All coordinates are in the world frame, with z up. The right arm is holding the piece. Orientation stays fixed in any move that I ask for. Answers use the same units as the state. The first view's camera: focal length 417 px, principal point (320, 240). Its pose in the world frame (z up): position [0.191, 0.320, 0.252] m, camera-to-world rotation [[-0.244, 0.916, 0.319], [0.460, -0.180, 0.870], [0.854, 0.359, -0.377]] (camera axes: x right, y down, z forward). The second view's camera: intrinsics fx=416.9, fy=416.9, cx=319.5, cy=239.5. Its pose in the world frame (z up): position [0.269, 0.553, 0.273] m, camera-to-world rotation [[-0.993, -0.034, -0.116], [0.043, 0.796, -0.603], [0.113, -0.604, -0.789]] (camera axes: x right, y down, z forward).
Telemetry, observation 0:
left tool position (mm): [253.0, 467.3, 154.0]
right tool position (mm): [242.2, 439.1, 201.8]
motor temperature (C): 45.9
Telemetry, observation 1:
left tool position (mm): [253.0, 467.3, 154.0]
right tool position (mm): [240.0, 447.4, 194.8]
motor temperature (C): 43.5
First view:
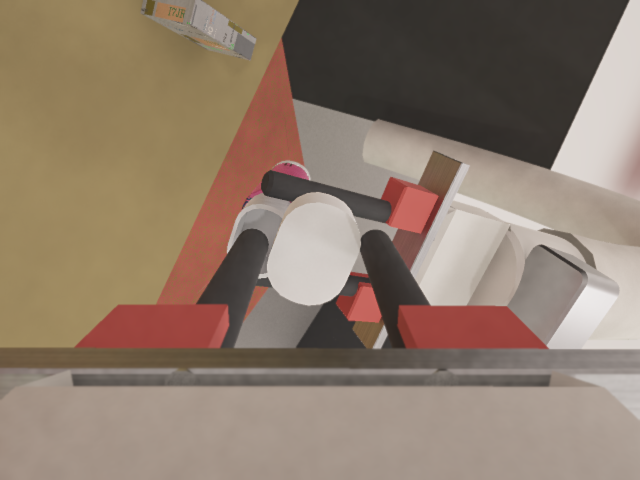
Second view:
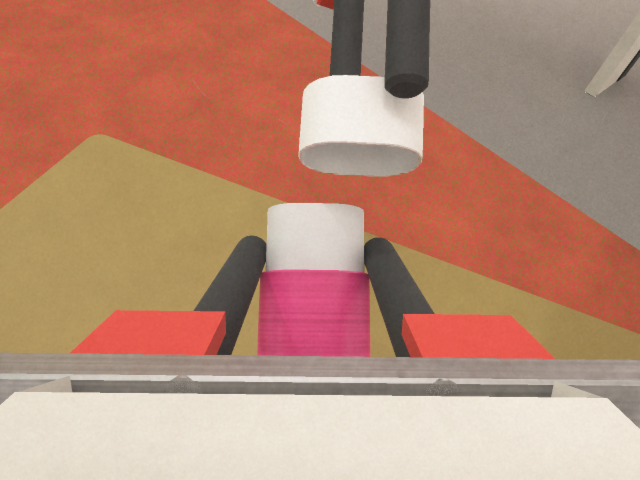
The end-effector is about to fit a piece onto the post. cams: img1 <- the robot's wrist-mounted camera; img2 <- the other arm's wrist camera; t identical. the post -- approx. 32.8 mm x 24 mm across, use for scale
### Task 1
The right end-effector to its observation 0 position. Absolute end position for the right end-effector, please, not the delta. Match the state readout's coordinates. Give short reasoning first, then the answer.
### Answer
Now at [240.0, 447.4, 194.8]
Move by [2.2, -8.3, 7.0]
x: 240.0 + 2.2 = 242.2
y: 447.4 - 8.3 = 439.1
z: 194.8 + 7.0 = 201.8
=> [242.2, 439.1, 201.8]
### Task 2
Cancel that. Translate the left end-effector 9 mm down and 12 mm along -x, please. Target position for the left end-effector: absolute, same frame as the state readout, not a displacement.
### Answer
[241.0, 467.3, 145.0]
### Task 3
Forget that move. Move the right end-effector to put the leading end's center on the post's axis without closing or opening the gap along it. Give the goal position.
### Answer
[250.7, 438.0, 175.8]
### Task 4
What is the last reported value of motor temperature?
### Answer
43.5 C
